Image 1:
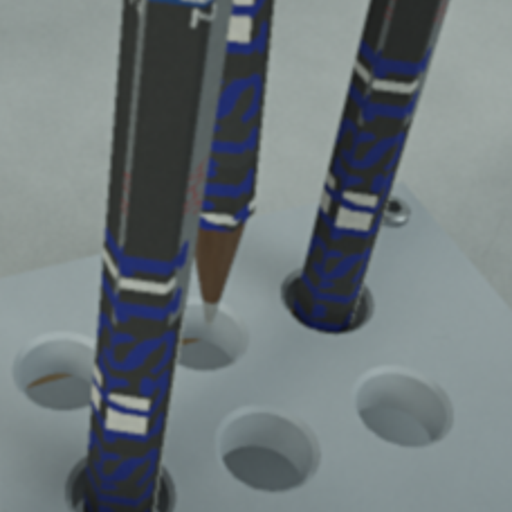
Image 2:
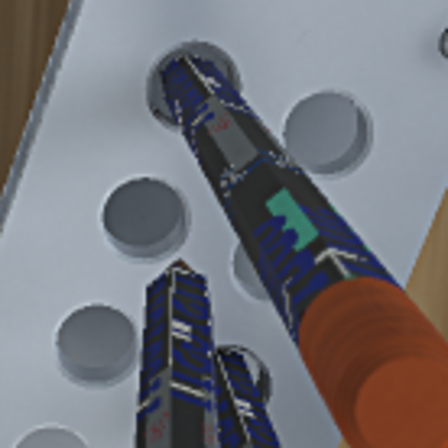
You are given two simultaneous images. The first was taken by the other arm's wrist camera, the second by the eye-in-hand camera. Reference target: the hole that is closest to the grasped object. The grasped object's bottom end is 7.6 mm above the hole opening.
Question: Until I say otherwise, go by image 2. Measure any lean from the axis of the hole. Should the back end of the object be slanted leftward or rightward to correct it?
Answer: It should be slanted rightward.

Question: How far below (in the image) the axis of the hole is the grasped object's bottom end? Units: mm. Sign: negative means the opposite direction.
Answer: +3.5

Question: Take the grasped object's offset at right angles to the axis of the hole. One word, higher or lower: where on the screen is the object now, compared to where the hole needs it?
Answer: lower
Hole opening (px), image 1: [200, 333]
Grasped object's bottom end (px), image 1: [209, 323]
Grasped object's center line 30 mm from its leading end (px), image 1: [225, 102]
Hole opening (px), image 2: [144, 219]
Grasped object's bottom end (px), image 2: [179, 261]
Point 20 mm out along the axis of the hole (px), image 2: [155, 257]
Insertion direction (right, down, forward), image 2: [0.00, -0.25, 0.97]
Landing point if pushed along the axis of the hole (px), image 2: [174, 246]
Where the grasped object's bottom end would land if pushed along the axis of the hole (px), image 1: [201, 366]

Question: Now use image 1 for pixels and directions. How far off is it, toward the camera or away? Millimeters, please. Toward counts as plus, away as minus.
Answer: +5.2 mm

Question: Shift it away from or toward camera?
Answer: Away
